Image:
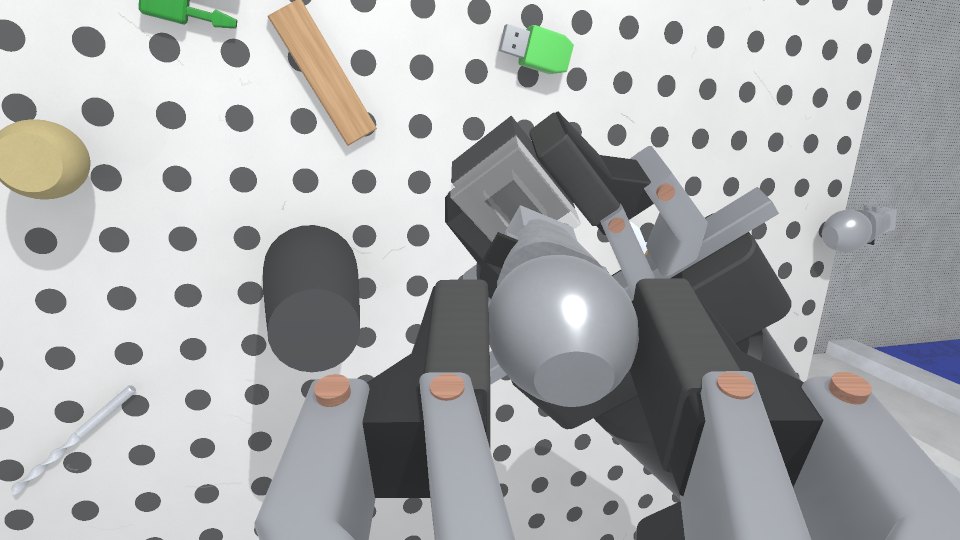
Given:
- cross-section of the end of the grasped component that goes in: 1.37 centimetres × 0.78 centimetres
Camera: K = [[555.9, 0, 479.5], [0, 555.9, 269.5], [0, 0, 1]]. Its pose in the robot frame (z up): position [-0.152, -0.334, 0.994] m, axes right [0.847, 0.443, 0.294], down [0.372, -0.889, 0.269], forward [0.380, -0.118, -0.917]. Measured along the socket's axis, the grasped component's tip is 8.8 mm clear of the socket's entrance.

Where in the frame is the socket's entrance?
(517, 211)

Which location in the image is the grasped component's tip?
(538, 228)

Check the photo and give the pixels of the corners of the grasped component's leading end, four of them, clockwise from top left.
(520, 205), (570, 225), (554, 250), (505, 231)

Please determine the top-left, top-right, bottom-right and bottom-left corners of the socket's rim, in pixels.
(484, 201), (513, 179), (549, 222), (520, 241)

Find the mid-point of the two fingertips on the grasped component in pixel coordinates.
(558, 319)

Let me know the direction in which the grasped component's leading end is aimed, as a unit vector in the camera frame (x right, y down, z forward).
[-0.03, -0.56, 0.83]

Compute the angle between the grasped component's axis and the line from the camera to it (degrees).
31 degrees

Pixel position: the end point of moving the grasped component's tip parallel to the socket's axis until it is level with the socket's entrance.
(534, 210)

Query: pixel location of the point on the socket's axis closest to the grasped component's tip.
(520, 229)

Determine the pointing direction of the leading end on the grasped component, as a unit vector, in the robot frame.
[0.08, 0.38, -0.92]

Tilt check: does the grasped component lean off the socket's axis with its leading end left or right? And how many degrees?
0 degrees

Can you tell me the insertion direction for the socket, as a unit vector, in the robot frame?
[0.09, 0.38, -0.92]

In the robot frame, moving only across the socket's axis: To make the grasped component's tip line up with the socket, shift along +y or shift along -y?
-y

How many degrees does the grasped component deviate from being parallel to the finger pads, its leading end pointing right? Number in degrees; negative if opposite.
-2

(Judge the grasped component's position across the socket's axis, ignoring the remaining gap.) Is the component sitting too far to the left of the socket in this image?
No

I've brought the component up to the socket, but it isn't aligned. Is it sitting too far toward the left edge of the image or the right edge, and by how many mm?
The right edge, 4.1 mm

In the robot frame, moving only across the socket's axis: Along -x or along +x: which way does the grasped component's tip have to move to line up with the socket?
-x

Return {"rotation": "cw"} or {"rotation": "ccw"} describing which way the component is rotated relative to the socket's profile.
{"rotation": "ccw"}

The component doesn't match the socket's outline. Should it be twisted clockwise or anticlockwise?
clockwise

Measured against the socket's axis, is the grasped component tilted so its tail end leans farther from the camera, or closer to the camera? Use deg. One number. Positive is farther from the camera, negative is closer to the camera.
0

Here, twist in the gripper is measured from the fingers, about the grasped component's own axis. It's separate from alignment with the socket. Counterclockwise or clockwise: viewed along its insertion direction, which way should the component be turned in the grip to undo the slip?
It should be turned counterclockwise in the grip.

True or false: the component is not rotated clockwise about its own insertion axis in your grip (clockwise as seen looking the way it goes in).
False

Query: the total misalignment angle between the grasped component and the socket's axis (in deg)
0 degrees
